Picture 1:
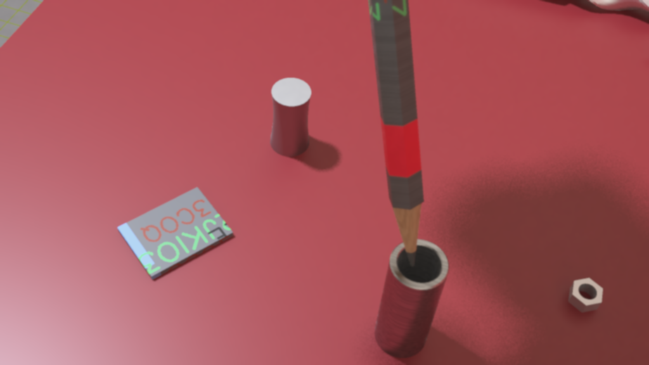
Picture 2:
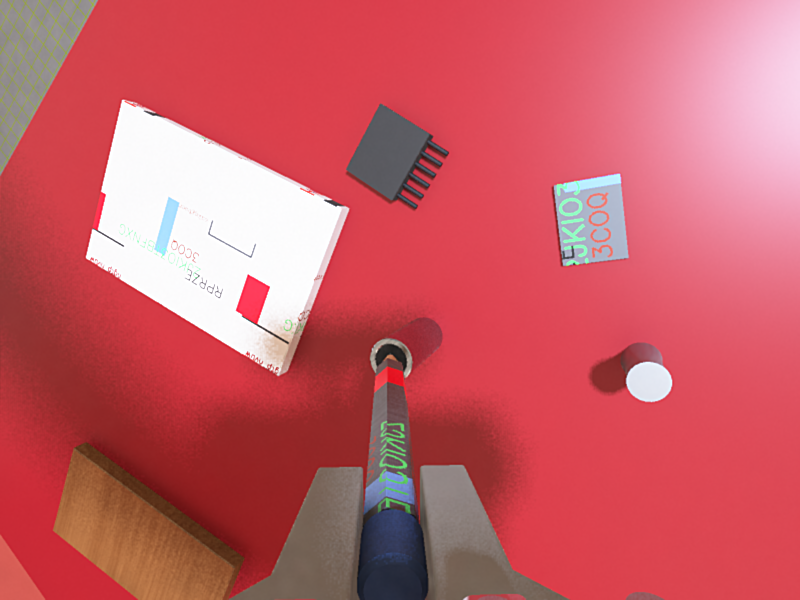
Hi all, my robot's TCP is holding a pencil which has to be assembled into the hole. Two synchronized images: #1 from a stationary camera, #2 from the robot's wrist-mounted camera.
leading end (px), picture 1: (412, 265)
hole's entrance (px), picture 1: (419, 262)
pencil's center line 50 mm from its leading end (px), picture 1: (398, 109)
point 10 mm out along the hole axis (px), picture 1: (425, 243)
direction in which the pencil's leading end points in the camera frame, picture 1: [0.13, 0.83, 0.54]
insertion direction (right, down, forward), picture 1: [-0.05, 0.62, 0.78]
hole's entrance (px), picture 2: (390, 360)
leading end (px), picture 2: (390, 354)
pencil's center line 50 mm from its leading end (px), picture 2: (390, 400)
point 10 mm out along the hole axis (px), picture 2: (380, 368)
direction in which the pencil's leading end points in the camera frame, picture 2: [-0.03, -0.15, 0.99]
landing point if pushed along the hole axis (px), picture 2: (390, 354)
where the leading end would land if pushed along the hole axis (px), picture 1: (412, 265)

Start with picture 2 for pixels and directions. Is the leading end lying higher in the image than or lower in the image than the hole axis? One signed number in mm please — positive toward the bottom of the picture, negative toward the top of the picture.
-2.4

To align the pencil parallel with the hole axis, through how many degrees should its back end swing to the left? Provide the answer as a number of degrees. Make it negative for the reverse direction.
+21.3

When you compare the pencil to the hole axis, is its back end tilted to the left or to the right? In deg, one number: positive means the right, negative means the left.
+21.3

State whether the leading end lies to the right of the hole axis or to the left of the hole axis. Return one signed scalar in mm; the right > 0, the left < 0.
+0.1
